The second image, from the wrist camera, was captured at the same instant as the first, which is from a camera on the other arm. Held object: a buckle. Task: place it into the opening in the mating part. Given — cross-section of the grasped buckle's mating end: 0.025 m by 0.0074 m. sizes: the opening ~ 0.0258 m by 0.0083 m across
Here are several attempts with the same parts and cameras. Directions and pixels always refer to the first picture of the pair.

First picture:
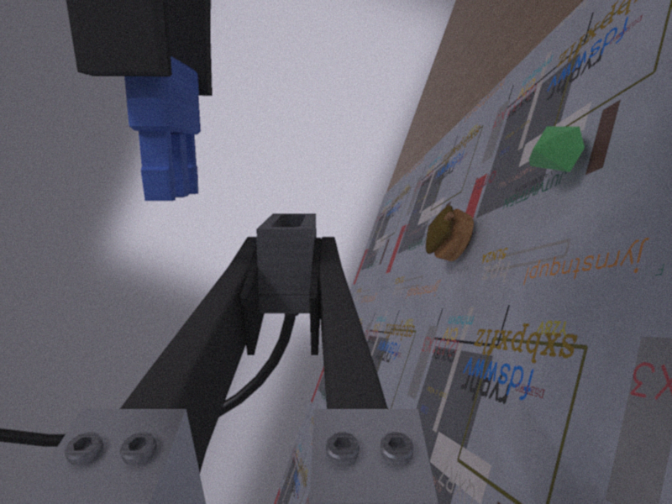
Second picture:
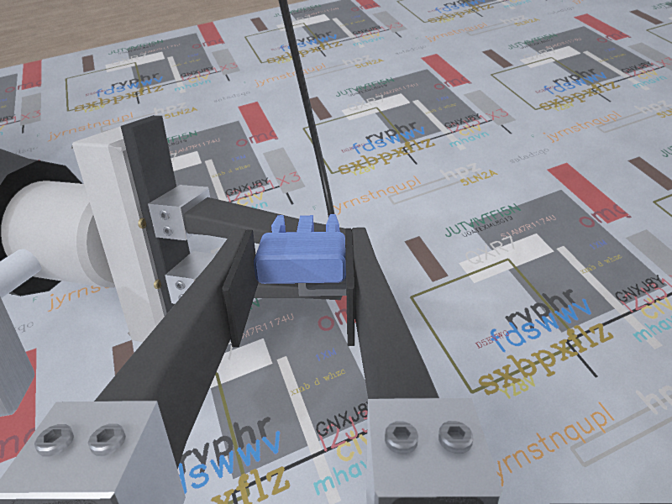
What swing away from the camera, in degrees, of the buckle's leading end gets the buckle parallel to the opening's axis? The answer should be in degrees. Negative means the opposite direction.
0
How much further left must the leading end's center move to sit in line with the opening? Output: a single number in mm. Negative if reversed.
-32.8
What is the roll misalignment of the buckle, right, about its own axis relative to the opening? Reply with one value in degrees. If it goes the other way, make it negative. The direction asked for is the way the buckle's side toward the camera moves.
0
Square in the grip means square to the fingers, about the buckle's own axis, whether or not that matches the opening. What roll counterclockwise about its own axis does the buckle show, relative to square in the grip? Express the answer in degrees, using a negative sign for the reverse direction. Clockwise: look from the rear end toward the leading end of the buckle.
0
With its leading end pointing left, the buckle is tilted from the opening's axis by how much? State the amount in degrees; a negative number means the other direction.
0
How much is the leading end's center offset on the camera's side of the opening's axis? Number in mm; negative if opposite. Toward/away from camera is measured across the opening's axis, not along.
2.8
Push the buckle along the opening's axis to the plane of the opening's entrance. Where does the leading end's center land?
[176, 225]
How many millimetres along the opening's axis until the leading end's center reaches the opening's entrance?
8.1 mm

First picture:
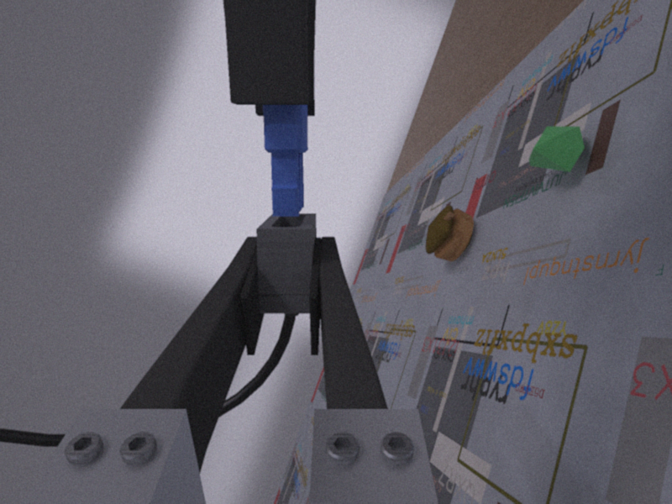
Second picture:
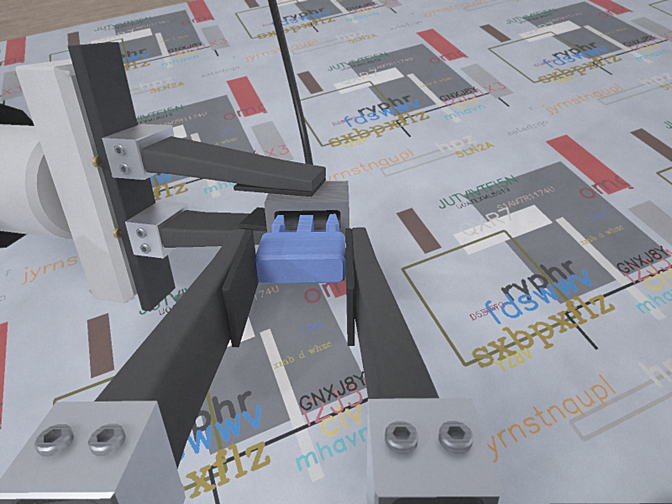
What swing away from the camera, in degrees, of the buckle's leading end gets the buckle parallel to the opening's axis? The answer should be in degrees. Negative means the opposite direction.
0
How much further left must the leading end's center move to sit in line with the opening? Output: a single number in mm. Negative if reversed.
0.0
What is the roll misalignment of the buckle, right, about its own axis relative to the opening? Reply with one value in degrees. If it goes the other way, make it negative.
0
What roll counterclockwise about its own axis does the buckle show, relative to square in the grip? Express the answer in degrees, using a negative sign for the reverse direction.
0
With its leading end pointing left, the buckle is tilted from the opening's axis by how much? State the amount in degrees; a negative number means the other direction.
0
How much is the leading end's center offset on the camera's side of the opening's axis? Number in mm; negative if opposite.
0.0
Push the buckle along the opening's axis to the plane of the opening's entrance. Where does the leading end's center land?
[289, 220]
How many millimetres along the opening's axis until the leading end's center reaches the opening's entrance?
2.8 mm

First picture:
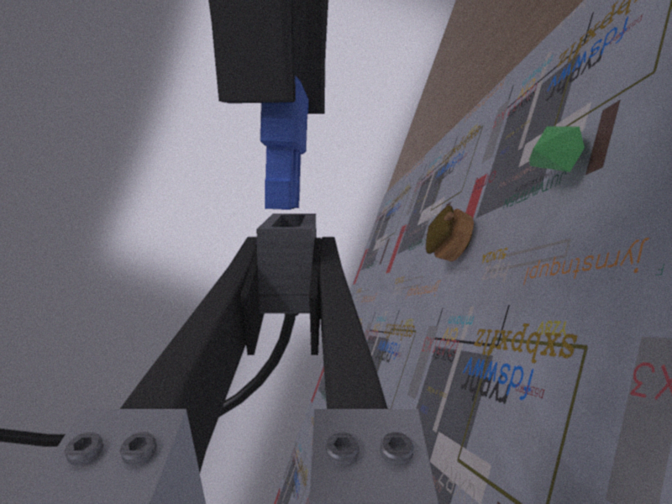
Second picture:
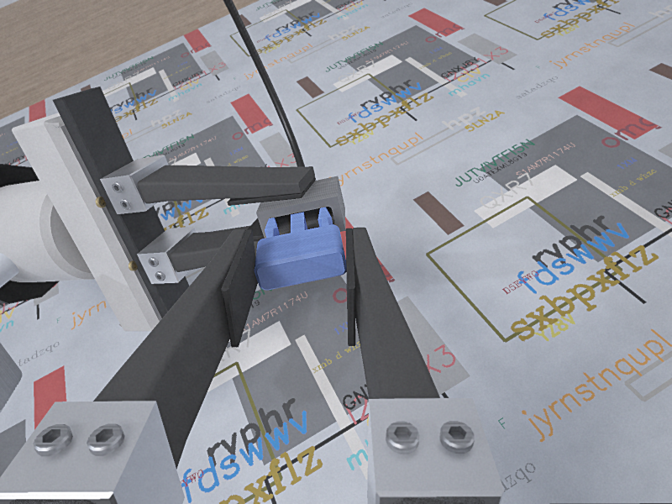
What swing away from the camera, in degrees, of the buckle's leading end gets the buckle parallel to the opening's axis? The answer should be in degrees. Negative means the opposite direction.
5
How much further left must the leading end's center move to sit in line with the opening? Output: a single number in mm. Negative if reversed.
-1.9
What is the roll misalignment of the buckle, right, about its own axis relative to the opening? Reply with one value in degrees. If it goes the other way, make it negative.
-2
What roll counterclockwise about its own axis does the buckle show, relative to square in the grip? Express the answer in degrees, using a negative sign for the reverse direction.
9
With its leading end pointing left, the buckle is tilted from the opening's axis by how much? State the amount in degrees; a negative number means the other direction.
3
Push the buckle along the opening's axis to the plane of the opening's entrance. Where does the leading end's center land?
[283, 220]
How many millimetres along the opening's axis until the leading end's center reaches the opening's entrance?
3.7 mm

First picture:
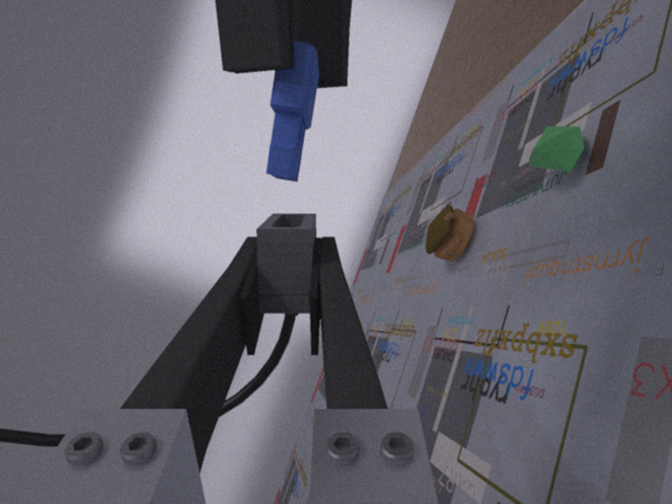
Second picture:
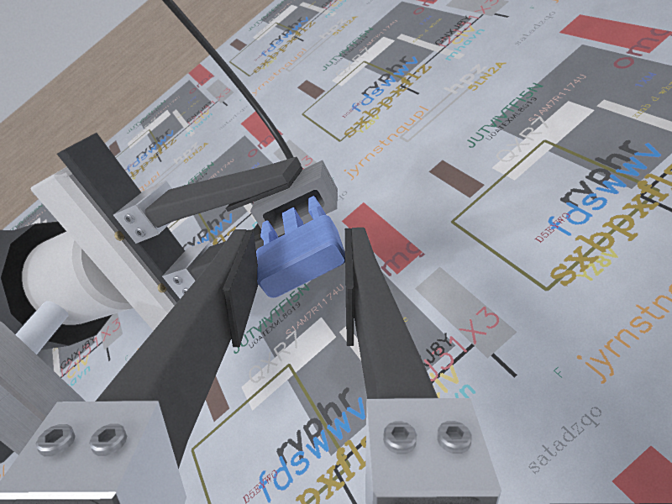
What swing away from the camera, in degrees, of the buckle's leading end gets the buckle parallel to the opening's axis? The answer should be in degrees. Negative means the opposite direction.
6
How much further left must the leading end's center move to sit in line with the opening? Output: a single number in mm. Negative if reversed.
-1.7
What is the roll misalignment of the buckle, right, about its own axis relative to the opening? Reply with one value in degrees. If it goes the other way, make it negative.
0
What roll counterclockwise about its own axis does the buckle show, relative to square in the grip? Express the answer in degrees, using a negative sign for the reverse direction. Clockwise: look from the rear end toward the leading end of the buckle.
25
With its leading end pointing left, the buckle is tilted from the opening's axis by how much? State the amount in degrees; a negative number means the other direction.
10
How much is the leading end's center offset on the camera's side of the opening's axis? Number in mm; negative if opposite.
-2.2
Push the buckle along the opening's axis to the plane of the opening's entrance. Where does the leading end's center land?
[284, 219]
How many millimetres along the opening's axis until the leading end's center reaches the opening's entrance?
12.6 mm

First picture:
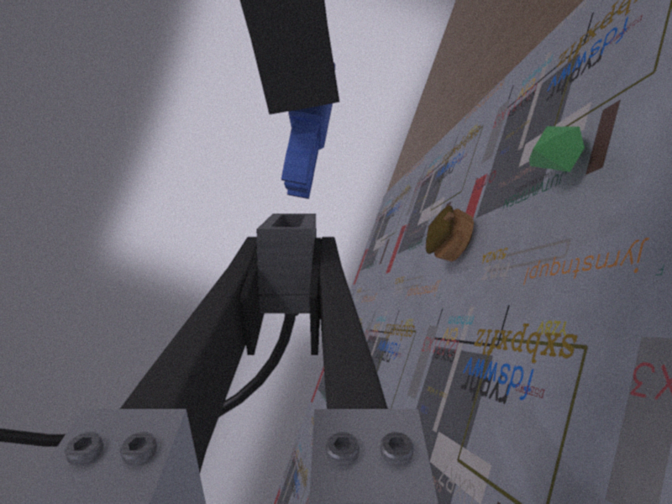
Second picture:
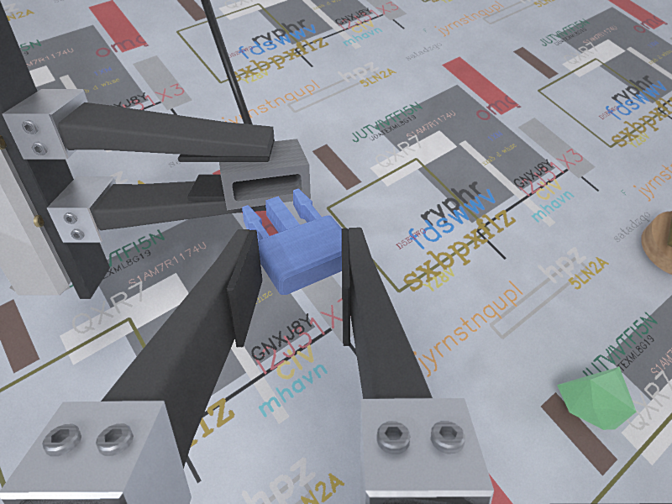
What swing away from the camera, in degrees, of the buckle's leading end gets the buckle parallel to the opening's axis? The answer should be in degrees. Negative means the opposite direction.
16
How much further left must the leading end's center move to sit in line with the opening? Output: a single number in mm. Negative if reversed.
2.1
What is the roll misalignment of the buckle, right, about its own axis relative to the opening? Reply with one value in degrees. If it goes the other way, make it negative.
0
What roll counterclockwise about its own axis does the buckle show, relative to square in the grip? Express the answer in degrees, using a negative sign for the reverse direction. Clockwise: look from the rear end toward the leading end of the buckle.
-7
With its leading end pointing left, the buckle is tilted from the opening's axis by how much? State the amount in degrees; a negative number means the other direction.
12
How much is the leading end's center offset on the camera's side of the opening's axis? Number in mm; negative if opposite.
0.3
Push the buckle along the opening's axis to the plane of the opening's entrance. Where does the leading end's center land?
[296, 220]
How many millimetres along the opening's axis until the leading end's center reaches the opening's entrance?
9.3 mm
